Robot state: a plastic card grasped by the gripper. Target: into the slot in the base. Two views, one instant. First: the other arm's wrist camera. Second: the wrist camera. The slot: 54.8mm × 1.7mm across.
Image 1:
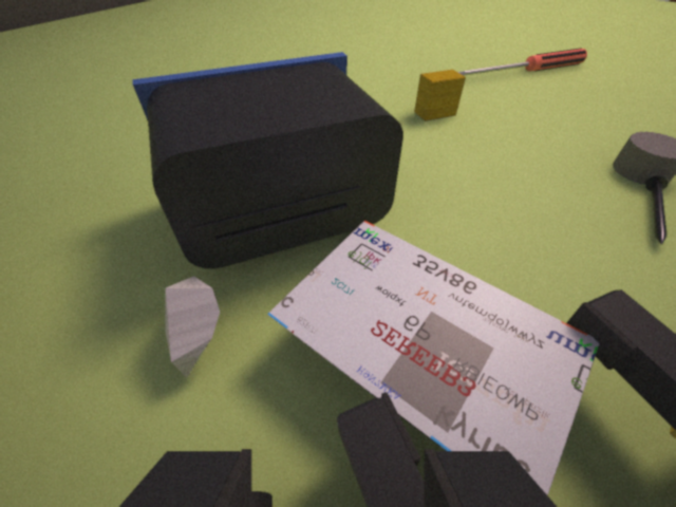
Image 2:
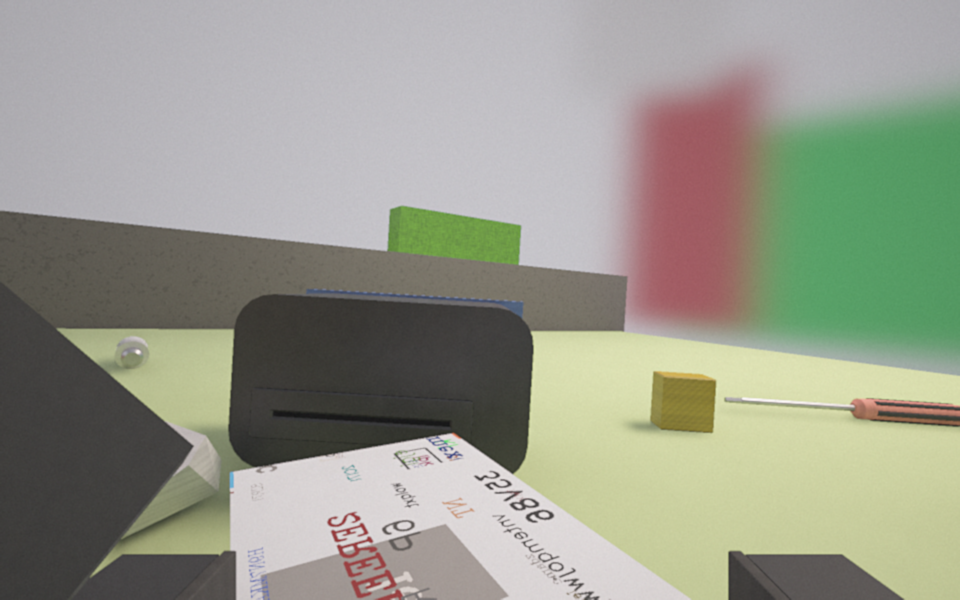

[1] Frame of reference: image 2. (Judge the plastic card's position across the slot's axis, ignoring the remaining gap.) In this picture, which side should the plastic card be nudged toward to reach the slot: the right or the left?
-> It should be nudged toward the left.
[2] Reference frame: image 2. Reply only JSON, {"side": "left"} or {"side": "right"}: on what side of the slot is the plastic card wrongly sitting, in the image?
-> {"side": "right"}
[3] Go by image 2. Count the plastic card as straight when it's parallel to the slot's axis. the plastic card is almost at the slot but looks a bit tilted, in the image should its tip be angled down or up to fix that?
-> its tip should be angled down.
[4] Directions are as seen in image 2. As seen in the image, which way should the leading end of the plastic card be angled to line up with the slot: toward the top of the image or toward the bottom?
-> bottom
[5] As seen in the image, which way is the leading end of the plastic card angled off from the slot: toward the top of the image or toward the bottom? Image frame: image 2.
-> top
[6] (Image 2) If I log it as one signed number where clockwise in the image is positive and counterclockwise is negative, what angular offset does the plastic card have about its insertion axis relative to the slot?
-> -3.5°
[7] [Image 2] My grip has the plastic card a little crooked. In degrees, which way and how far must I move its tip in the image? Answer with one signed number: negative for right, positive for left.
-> -29.0°
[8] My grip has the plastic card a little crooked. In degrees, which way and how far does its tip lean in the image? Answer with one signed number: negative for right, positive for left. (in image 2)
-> 29.0°
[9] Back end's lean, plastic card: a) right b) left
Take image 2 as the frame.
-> a
